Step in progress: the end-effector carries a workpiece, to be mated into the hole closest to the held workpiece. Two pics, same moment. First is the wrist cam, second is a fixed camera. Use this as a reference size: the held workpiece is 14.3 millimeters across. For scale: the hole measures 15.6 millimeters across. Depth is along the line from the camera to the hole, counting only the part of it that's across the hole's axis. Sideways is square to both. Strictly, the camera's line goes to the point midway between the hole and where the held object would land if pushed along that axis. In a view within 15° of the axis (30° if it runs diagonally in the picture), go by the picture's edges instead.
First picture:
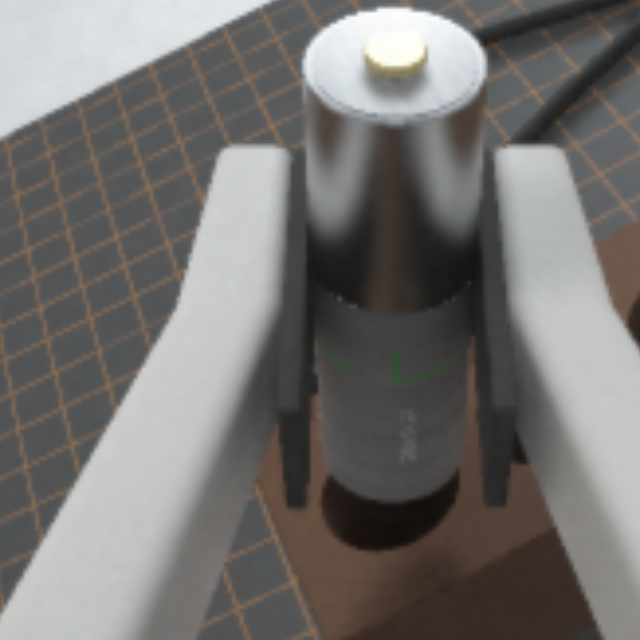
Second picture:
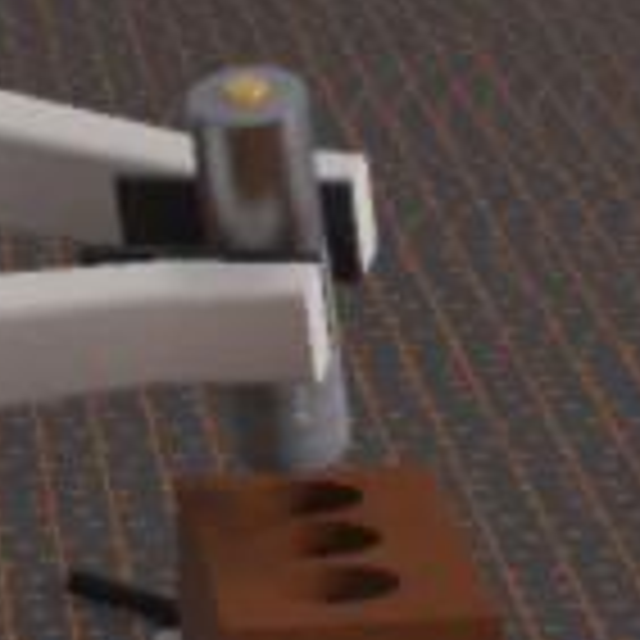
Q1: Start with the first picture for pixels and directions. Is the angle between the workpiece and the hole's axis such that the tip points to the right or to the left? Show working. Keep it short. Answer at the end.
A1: Tip at x=392, y=445
50 mm back along its center line: x=395, y=61
If it were straight, that would be at x=183, y=89
The difference has a component of 193.6 px to the right
At about 12.91 px/mm, that's 193.6 / 12.91 = 15.0 mm
Its top leans asin(15.0 / 50) = 17° that way, so its tip points to the left
So: Left
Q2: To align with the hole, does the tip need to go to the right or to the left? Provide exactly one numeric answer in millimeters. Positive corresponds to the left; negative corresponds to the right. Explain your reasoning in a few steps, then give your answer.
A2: Tip at x=392, y=445, hole at x=389, y=488
Gap along the axis ≈ 7.5 mm
Pushed straight in, it lands at x=415, y=484
Its miss has a component of 24.7 px to the right
Scale that way ≈ 9.46 px/mm
Offset = 24.7 / 9.46 = 2.6 mm
So: 2.6
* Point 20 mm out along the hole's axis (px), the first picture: x=320, y=380
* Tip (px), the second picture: x=292, y=444
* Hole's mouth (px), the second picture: x=300, y=497
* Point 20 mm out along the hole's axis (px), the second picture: x=296, y=340
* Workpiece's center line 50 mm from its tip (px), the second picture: x=246, y=94
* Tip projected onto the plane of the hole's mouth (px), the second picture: x=294, y=503
